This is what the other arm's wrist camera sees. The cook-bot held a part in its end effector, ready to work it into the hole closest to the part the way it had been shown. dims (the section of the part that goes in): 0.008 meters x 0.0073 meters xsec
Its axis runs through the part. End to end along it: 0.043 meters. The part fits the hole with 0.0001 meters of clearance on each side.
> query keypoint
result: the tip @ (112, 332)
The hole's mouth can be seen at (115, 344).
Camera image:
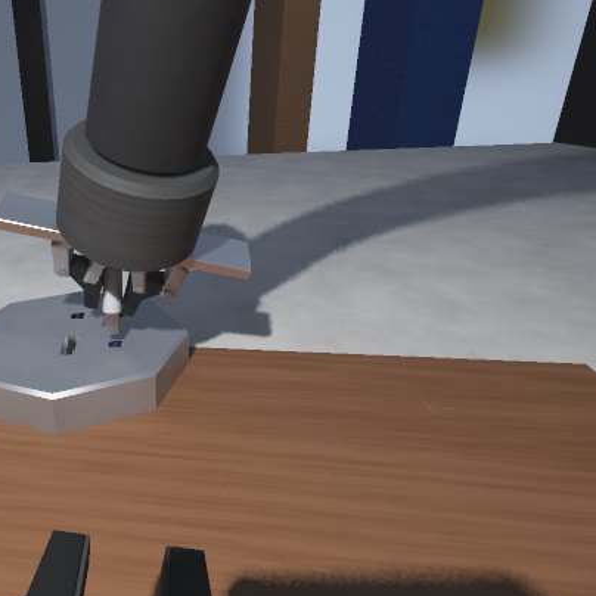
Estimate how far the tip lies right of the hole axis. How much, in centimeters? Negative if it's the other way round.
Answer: -0.1
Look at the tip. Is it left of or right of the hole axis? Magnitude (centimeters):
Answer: left, 0.1 cm
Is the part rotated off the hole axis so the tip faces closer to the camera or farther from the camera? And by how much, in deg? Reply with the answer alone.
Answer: closer, 6.8 degrees
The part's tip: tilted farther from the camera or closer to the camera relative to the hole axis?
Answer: closer
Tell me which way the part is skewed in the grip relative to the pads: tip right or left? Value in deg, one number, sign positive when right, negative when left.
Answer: 11.3
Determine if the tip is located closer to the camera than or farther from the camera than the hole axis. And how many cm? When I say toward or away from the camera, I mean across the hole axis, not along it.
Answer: farther, 0.2 cm
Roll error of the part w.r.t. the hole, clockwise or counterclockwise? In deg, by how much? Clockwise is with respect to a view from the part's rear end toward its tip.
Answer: Can't tell exactly from this view: somewhere between 19.0 degrees clockwise and 29.0 degrees counterclockwise. A closer look or another angle would help.
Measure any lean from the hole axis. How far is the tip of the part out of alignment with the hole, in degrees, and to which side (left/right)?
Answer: 2.9 degrees, left
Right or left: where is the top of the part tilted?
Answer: right
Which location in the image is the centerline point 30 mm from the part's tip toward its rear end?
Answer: (112, 278)
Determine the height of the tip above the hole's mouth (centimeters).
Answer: 0.7 cm
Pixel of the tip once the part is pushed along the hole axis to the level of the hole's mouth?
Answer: (113, 342)
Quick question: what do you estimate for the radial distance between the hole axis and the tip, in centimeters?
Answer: 0.2 cm
